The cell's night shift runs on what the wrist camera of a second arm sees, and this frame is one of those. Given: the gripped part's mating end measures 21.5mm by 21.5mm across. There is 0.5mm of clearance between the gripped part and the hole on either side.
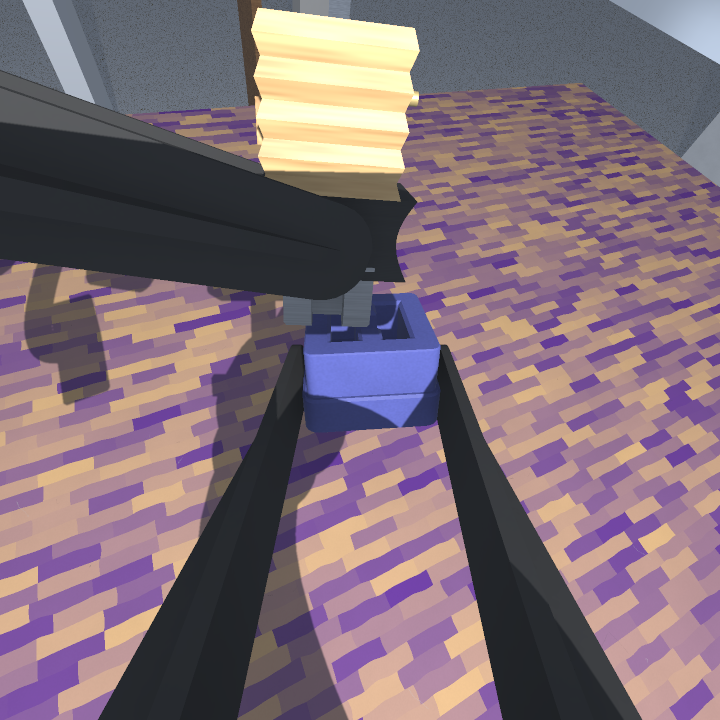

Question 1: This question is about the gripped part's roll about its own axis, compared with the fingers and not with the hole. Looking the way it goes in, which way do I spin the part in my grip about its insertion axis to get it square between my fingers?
Counterclockwise

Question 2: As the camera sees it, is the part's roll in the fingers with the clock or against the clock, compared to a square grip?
with the clock

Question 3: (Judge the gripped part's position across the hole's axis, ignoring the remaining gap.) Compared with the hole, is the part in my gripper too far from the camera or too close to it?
It's too close to the camera.

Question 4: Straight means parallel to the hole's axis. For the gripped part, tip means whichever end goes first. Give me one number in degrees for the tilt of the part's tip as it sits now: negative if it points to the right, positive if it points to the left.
+5°

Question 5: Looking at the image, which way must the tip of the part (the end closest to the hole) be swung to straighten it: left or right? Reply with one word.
right

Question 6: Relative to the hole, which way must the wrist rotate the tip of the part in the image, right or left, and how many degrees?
Right, 5 degrees

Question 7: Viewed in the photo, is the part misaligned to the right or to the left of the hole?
Left
